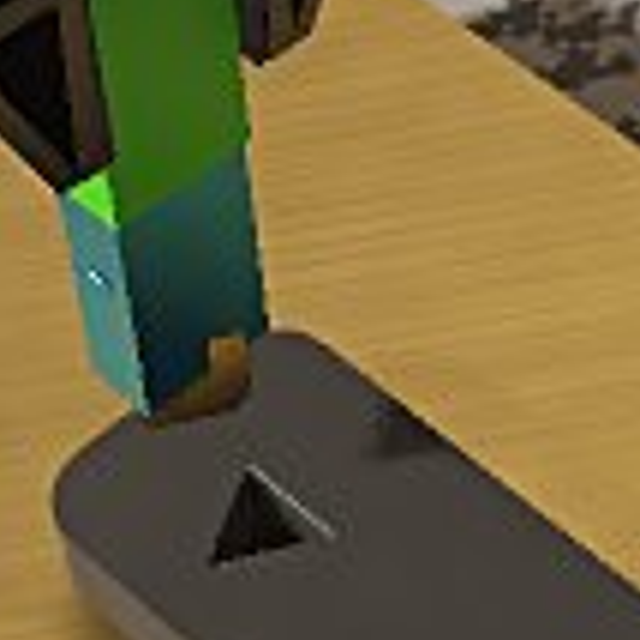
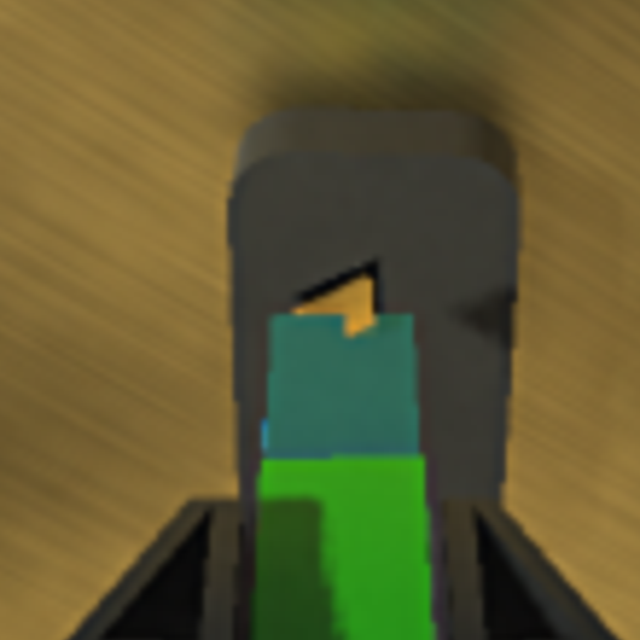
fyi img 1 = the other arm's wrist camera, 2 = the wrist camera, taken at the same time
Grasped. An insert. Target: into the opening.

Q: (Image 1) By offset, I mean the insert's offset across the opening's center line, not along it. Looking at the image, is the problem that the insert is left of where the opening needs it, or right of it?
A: It's left of it.
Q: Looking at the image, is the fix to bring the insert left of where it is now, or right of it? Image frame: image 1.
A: The fix is to bring it right.
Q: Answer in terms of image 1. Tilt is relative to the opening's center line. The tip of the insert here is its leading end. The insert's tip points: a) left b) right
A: a
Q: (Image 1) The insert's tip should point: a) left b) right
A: b
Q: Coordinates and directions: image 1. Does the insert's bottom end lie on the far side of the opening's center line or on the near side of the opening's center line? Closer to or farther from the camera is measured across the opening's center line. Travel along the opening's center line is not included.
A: Far side
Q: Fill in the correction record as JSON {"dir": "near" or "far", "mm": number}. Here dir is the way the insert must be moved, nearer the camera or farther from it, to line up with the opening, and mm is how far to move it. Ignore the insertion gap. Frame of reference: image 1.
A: {"dir": "near", "mm": 4.8}
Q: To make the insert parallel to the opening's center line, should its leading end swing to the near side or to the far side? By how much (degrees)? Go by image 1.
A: 2° to the far side
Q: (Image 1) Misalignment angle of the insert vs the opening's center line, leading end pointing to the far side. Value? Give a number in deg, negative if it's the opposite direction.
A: -2
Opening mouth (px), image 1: (262, 521)
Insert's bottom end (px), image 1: (190, 402)
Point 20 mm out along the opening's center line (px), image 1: (228, 344)
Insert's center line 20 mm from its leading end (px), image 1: (157, 204)
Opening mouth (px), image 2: (352, 299)
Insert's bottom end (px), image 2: (342, 306)
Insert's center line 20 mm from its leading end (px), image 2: (342, 458)
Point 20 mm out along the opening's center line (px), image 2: (341, 442)
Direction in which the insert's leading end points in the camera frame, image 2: [0.00, -0.48, 0.88]
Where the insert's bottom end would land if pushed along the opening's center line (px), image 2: (347, 244)
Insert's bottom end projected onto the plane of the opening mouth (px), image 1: (207, 481)
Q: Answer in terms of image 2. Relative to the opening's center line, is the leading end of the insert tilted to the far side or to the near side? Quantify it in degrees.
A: 1° to the far side
